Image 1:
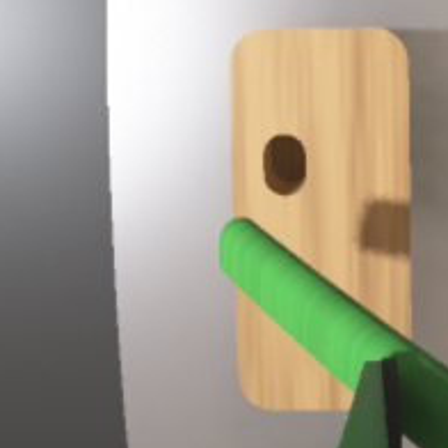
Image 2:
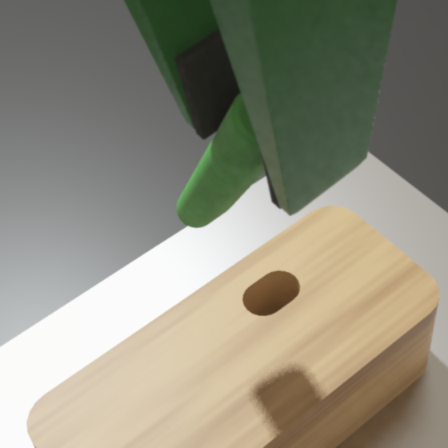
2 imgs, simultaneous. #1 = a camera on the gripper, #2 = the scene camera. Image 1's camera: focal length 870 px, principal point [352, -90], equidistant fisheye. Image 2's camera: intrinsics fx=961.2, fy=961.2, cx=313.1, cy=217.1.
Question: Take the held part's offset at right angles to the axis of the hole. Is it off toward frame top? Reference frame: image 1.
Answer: No
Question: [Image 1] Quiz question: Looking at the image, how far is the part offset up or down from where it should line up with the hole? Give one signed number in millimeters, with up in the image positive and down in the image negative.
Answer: -10.5 mm
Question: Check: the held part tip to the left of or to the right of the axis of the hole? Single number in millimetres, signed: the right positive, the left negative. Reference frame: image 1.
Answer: -6.3
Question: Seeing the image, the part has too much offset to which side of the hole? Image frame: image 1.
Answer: The left
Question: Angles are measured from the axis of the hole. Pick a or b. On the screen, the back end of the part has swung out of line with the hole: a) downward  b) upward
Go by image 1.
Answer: a
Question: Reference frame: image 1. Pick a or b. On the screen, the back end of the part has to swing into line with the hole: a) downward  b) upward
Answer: b
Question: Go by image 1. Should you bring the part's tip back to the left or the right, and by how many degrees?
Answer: The right, 32°
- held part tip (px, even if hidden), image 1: [237, 245]
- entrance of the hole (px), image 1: [284, 165]
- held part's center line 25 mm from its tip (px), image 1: [300, 301]
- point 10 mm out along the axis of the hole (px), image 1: [280, 172]
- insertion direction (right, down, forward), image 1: [0.01, 0.14, 0.99]
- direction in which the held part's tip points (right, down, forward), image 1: [-0.53, -0.04, 0.85]
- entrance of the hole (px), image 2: [271, 292]
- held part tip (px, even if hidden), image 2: [205, 202]
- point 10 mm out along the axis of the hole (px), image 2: [270, 266]
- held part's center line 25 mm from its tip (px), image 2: [222, 179]
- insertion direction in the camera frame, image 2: [0.00, 0.64, 0.77]
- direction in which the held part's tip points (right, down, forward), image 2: [-0.23, 0.15, 0.96]
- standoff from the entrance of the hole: 33.8 mm
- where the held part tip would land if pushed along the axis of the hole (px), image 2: [217, 300]
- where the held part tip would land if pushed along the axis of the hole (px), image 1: [257, 210]
